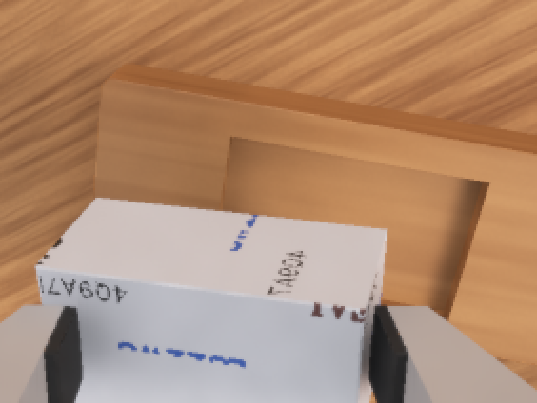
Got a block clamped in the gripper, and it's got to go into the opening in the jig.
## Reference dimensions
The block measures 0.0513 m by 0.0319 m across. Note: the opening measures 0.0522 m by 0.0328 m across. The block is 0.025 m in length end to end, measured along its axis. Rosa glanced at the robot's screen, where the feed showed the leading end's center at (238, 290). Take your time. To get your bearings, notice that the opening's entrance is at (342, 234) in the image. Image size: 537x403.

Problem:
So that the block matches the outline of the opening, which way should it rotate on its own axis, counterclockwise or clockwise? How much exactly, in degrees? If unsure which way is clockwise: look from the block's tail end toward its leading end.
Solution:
8° clockwise

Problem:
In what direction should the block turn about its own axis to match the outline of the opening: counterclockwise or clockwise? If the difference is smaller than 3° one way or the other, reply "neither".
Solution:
clockwise

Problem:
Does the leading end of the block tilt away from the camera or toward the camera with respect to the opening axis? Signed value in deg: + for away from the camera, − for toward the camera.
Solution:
-7

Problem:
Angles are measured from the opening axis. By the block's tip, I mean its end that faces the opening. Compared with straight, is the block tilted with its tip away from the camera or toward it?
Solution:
It's tilted with its tip toward the camera.

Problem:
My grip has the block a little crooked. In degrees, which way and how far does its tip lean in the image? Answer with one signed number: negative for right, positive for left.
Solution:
-7°

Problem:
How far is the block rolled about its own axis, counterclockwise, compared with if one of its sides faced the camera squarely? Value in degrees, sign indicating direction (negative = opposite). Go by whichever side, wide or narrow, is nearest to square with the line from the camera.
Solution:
23

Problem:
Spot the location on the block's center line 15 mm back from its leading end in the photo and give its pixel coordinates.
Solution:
(214, 337)

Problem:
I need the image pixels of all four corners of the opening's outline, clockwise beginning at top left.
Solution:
(230, 136), (489, 182), (446, 325), (209, 280)

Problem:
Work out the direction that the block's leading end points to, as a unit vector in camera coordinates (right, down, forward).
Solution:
[0.27, -0.54, 0.80]

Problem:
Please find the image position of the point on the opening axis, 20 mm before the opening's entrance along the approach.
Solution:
(340, 275)

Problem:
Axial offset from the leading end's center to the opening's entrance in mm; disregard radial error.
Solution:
29.2 mm

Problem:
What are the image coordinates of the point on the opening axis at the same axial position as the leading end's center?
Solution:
(339, 297)

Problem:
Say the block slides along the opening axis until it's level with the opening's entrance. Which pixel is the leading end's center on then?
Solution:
(255, 228)
